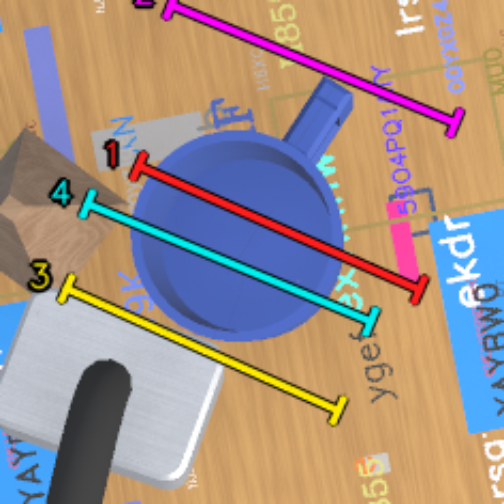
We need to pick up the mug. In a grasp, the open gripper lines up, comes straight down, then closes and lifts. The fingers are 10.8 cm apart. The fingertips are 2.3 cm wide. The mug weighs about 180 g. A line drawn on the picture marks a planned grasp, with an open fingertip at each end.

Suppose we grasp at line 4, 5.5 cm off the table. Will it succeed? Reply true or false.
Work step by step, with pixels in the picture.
Open fingertips: [87, 203] and [370, 321]
Way in: clear.
The fingers overlap it by 2.6 cm from their tips.
Width at the pads: 7.1 cm
Once gripped, the pads press on it head-on.
Weight: about 180 g
Center of mass: [253, 227], 1.6 cm horizontally from the middle of where it's gripped
The pads can hold that.
Answer: true
